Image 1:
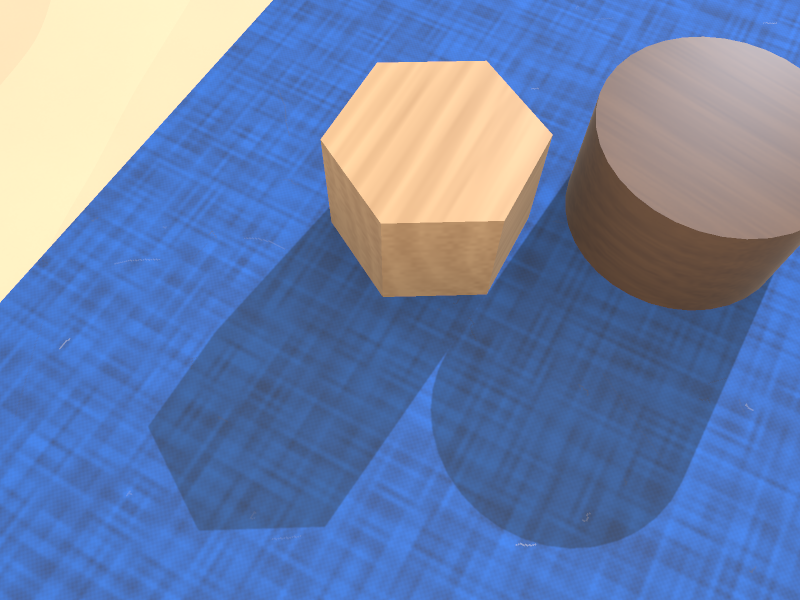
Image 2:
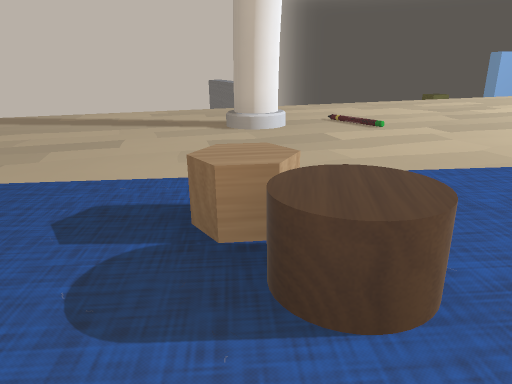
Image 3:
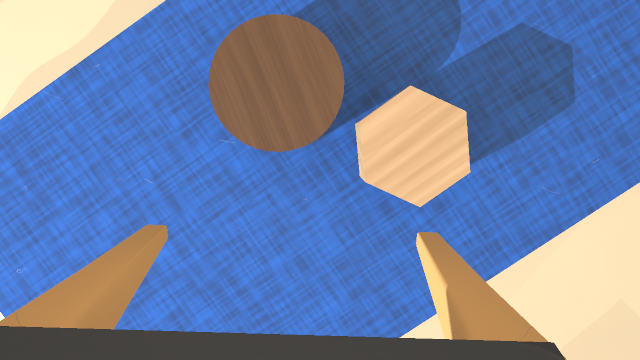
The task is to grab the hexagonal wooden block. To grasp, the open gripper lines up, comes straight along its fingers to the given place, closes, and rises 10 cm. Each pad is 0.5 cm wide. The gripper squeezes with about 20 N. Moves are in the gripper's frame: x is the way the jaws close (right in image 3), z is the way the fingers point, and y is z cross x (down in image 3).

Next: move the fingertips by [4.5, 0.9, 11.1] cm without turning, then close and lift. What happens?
It's held firmly, and lifts cleanly.

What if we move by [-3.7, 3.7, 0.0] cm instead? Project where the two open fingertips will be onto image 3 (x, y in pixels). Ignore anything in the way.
[68, 329] and [296, 336]

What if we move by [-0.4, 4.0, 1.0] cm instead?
[174, 321] and [390, 327]
